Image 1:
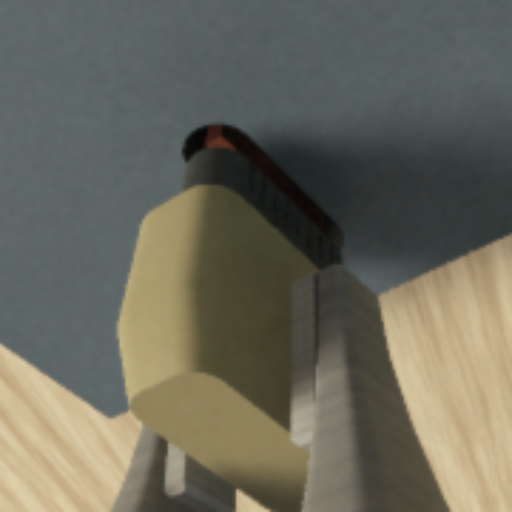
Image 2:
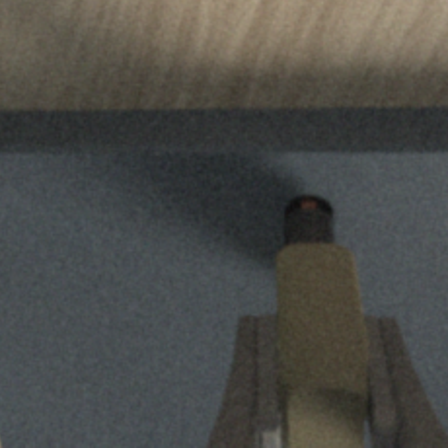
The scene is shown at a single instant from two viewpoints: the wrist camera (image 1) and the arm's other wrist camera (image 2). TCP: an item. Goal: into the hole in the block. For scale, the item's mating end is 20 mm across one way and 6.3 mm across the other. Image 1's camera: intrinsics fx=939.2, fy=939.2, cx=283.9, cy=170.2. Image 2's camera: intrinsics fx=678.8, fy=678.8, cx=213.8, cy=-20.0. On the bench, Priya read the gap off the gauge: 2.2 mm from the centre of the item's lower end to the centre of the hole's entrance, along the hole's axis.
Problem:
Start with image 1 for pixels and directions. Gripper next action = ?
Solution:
It's lined up and straight, so push it straight in.
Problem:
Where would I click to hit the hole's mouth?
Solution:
(266, 197)
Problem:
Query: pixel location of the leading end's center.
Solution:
(267, 216)
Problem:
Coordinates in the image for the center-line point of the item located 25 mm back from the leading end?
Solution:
(246, 447)
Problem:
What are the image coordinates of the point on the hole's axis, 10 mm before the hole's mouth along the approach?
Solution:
(259, 274)
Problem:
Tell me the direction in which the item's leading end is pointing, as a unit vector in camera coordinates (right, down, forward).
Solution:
[0.05, -0.65, 0.75]
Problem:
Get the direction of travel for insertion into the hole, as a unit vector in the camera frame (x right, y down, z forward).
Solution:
[0.05, -0.65, 0.75]
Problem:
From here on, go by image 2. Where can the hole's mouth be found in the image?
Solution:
(308, 247)
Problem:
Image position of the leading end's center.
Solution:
(309, 258)
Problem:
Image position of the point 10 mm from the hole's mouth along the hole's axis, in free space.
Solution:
(313, 307)
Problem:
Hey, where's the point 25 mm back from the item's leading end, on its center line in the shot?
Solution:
(326, 442)
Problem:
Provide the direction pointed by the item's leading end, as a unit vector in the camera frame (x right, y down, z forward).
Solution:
[0.05, -0.44, 0.89]
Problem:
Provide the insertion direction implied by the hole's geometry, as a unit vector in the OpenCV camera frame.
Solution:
[0.06, -0.44, 0.89]
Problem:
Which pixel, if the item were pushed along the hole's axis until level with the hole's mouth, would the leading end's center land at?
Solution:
(308, 246)
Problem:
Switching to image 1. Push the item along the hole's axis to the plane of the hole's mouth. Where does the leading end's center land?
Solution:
(268, 200)
